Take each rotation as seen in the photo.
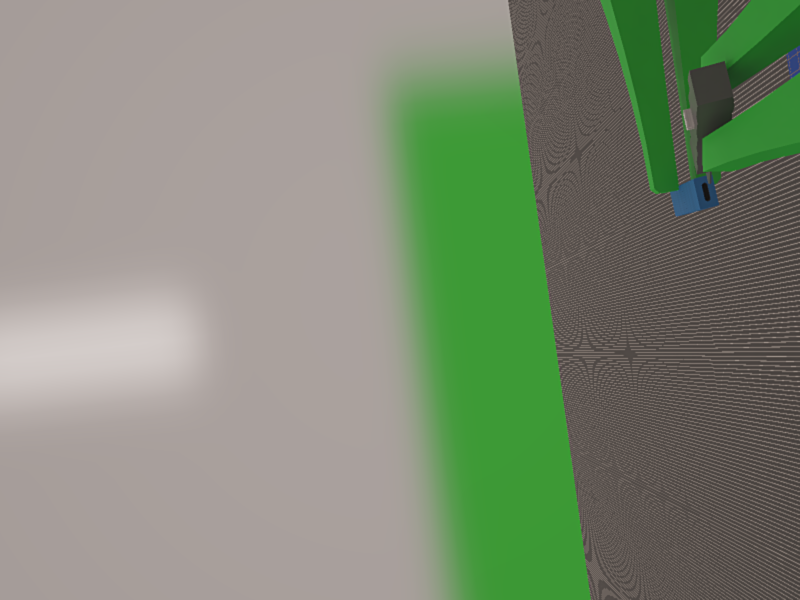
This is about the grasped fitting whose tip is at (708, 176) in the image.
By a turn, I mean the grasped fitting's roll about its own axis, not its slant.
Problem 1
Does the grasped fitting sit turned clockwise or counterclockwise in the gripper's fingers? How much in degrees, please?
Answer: counterclockwise, 9.9 degrees
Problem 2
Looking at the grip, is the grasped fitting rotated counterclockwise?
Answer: yes
